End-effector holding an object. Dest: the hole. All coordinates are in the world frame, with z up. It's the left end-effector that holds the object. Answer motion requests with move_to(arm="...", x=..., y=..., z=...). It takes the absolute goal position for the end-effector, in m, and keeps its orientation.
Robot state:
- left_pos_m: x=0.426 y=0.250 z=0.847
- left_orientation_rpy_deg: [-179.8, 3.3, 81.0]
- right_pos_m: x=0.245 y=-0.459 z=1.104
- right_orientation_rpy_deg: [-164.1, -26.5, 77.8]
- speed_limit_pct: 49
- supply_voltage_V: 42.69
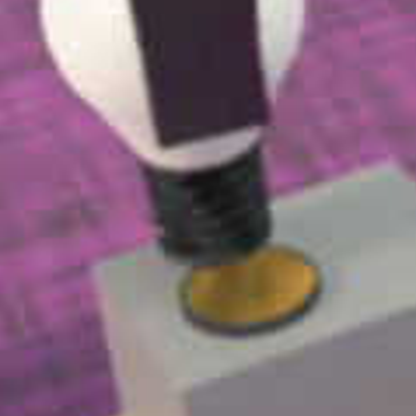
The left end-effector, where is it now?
x=0.426 y=0.250 z=0.847
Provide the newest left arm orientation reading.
[-179.8, 3.3, 81.0]
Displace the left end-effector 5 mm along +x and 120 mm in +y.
move_to(arm="left", x=0.431, y=0.370, z=0.847)
